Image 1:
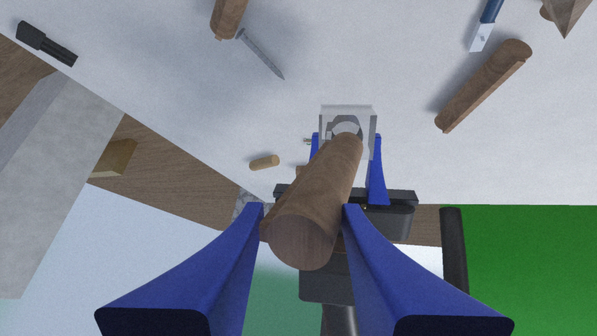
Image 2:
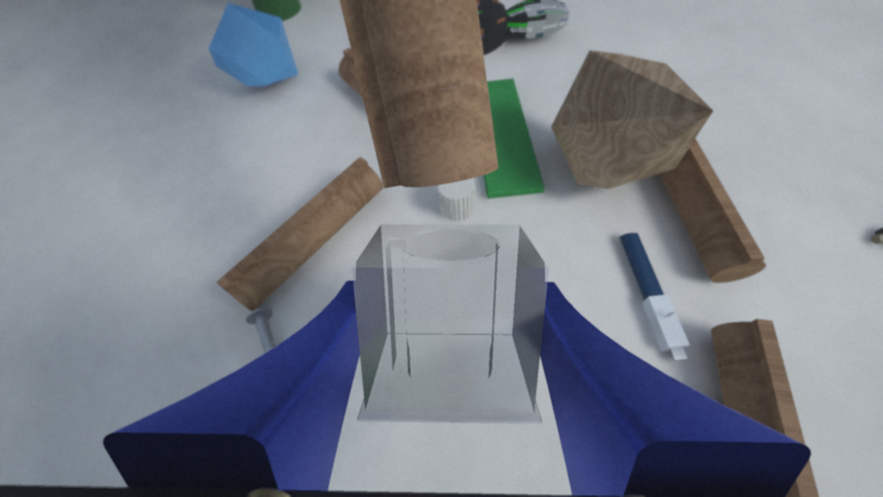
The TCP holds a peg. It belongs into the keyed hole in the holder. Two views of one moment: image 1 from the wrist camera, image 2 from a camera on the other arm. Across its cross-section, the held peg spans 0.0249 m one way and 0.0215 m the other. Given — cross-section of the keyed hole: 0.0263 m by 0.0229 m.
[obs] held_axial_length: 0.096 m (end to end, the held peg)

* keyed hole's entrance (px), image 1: (346,137)
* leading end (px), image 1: (346,147)
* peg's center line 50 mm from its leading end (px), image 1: (329,181)
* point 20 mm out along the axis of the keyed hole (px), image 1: (347,146)
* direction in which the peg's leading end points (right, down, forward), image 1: [0.33, -0.38, 0.87]
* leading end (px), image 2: (449,175)
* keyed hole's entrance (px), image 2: (449,242)
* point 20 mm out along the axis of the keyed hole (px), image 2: (450,156)
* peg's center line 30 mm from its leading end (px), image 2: (421,19)
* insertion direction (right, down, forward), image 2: [0.00, 0.94, 0.33]
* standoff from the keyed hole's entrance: 16 mm
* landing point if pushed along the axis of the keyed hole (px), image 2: (448,245)
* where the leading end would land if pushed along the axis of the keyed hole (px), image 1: (345,140)
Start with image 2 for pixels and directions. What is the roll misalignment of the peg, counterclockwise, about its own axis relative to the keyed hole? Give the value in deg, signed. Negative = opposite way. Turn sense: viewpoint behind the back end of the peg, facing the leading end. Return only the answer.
-2
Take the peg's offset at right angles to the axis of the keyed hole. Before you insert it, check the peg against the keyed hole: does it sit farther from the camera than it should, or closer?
Closer
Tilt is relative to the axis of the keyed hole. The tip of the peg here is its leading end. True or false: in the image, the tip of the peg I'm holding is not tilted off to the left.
True
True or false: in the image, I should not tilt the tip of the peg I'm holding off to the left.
False
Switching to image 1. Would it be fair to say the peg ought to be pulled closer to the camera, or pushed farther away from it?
pulled
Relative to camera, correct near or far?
Near
